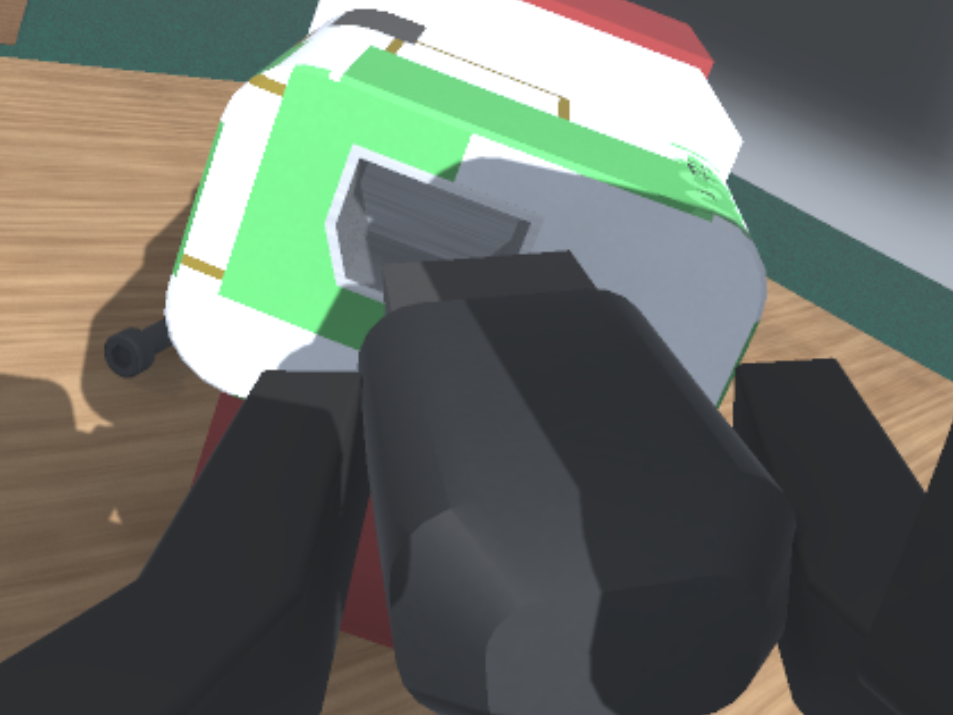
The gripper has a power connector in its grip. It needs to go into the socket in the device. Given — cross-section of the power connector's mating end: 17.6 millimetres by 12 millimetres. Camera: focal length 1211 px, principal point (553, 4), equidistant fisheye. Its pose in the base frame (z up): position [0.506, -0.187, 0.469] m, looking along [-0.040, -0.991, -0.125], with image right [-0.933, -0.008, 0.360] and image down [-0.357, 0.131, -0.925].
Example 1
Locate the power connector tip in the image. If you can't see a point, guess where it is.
(478, 316)

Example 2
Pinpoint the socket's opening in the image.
(424, 246)

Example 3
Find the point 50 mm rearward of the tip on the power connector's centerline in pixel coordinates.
(608, 620)

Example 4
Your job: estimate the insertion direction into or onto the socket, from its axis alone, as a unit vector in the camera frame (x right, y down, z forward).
[0.01, -0.13, 0.99]

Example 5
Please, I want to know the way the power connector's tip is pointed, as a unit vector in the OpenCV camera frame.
[-0.20, -0.11, 0.97]

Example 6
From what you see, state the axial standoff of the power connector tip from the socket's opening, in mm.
9.5 mm

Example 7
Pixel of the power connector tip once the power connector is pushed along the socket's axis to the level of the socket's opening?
(484, 281)

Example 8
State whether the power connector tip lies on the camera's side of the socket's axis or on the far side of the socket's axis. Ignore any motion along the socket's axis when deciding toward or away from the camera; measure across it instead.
far side

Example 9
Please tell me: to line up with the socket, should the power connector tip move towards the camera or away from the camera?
towards

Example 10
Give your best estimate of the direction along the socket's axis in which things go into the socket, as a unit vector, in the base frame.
[0.00, -1.00, 0.00]

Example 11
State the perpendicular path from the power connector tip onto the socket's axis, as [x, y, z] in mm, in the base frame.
[7.0, 0.0, 1.3]

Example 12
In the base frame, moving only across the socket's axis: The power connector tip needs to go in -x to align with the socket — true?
no

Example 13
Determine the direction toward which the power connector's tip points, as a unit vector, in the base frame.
[0.19, -0.98, -0.09]

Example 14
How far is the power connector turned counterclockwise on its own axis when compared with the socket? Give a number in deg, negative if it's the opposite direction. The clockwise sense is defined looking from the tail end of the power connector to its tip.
22.2

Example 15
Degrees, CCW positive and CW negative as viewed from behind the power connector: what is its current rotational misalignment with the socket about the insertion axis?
22.2°

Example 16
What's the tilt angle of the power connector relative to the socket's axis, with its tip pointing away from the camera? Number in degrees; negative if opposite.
4.1

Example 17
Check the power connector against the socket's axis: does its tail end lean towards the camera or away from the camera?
towards

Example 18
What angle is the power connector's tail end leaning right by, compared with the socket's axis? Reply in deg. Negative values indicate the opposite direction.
11.5

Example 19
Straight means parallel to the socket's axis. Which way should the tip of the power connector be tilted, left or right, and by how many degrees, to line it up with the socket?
Right, 11.5 degrees

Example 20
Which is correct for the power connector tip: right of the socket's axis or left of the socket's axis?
right

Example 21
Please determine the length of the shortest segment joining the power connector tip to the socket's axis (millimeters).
7.2 mm
